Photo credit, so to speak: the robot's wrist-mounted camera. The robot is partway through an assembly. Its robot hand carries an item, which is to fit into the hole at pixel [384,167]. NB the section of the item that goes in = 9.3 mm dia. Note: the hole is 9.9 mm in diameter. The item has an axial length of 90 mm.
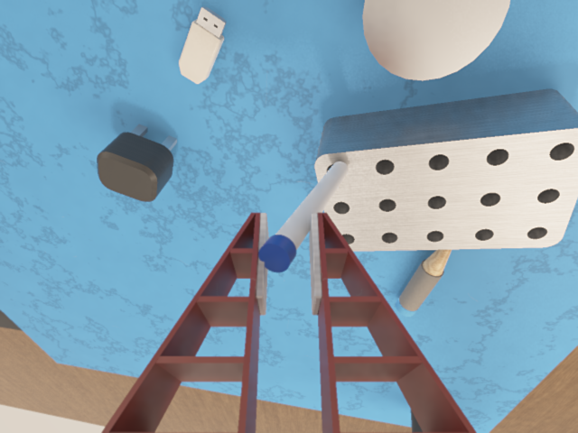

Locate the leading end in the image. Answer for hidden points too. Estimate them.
(340, 169)

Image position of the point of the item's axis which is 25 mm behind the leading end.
(328, 186)

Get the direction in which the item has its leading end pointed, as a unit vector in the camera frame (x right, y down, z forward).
[0.36, -0.43, 0.82]

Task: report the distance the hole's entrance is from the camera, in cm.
19.6 cm

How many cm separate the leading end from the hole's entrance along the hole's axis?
0.3 cm

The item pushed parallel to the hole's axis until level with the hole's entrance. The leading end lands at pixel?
(341, 166)

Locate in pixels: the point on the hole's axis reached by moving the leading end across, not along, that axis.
(384, 170)

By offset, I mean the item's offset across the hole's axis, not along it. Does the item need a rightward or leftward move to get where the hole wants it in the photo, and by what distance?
Rightward, 23 mm

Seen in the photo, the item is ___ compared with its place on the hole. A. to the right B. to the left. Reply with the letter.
B

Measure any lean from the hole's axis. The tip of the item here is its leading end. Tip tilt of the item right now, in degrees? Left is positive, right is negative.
-10°

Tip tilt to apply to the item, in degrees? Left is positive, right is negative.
+10°

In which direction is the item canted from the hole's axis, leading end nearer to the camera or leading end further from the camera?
Further

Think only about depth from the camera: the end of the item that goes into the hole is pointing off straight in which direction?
Away from the camera
